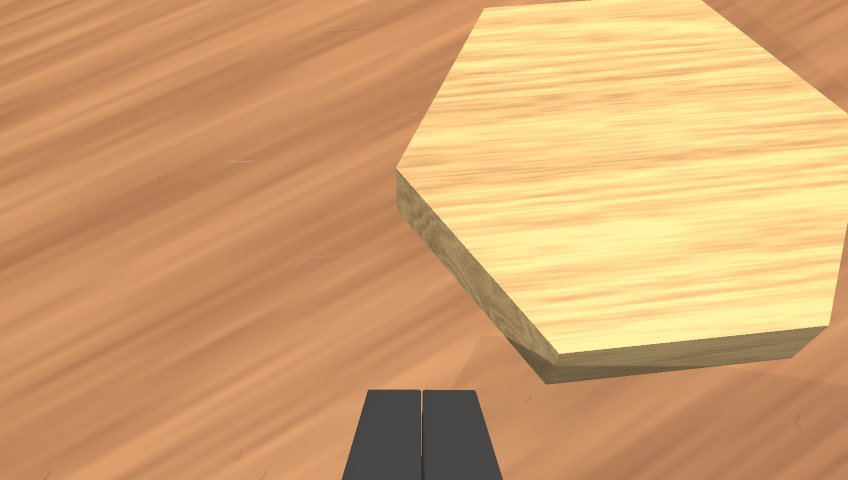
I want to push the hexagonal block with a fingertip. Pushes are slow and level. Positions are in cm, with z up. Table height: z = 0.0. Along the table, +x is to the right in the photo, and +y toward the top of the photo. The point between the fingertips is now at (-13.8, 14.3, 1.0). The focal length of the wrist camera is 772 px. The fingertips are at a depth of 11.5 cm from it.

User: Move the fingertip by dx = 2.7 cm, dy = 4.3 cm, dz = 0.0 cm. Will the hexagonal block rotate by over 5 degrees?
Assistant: No.

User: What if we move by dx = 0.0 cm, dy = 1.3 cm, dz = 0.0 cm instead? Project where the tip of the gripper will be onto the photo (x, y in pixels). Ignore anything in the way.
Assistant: (421, 372)

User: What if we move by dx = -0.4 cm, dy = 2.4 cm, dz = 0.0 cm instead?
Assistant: (398, 310)

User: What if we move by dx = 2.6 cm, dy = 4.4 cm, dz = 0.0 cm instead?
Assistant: (570, 209)

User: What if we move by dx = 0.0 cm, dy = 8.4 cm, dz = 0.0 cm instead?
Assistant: (421, 43)

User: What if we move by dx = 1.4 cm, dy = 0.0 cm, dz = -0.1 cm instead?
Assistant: (516, 459)
